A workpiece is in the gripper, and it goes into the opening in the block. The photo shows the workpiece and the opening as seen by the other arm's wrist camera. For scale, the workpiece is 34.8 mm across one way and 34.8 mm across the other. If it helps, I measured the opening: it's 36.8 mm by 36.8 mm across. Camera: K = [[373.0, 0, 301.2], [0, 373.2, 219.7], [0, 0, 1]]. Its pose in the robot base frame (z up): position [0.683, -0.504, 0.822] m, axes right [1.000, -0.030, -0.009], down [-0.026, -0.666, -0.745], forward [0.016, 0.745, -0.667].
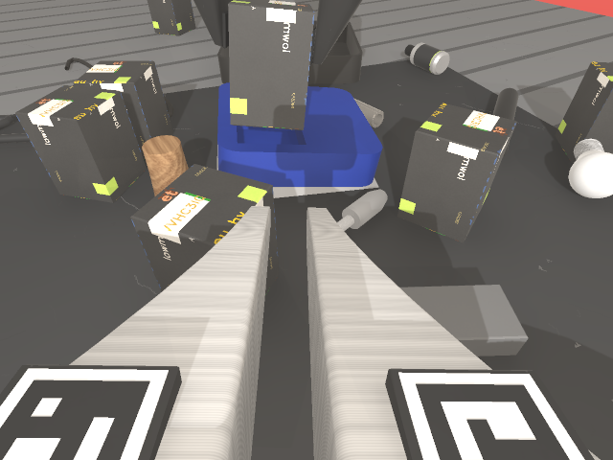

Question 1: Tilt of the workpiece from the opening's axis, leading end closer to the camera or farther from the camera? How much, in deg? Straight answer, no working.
closer, 7°

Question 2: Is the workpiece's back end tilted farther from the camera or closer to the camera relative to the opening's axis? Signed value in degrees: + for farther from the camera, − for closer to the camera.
+7
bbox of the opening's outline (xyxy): [235, 111, 306, 144]

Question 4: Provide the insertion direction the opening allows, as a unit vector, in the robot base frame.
[-0.12, -0.02, -0.99]
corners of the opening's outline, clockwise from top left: (235,111), (296,114), (306,144), (237,143)
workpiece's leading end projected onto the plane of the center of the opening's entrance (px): (267,139)
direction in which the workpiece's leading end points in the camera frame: [-0.09, 0.83, 0.55]
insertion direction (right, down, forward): [-0.11, 0.75, 0.65]

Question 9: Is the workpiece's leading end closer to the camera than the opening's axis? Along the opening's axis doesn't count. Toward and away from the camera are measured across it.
yes
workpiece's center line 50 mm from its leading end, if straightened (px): (275,7)
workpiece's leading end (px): (268,116)
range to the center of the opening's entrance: 21.9 cm

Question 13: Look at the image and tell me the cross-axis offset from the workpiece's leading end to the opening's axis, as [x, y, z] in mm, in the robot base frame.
[0.6, 13.7, -0.3]

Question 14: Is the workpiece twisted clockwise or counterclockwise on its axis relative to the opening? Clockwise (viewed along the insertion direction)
clockwise

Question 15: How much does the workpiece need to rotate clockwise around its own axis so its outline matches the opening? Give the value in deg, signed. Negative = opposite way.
-8

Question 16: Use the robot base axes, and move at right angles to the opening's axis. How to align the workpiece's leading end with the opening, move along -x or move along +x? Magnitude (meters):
+x, 0.001 m
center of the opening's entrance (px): (269,127)
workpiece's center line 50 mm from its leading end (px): (273,5)

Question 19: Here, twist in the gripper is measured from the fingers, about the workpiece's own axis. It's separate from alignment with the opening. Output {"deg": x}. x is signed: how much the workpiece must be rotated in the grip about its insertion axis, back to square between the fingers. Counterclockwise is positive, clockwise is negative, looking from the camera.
{"deg": -13}

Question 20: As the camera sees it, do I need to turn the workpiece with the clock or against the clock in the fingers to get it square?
with
